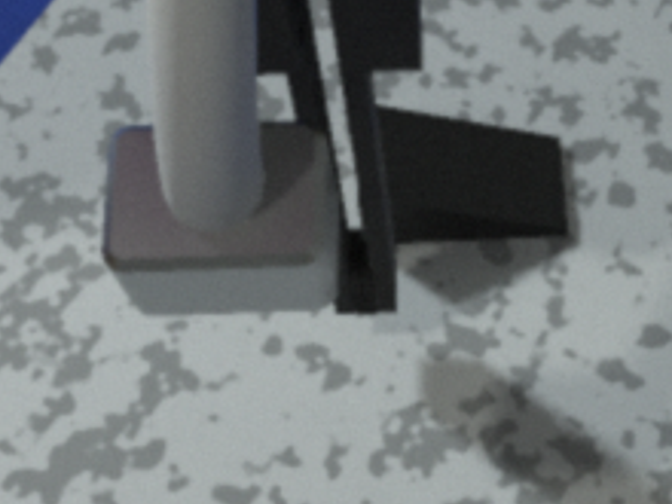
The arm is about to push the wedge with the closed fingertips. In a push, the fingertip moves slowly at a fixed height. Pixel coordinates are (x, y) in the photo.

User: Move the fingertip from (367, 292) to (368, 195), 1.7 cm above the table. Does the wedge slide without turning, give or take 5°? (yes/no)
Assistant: no

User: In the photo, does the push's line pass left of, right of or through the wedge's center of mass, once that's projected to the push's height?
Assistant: Left of it

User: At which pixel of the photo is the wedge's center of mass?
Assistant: (438, 178)

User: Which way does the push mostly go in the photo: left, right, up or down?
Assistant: up
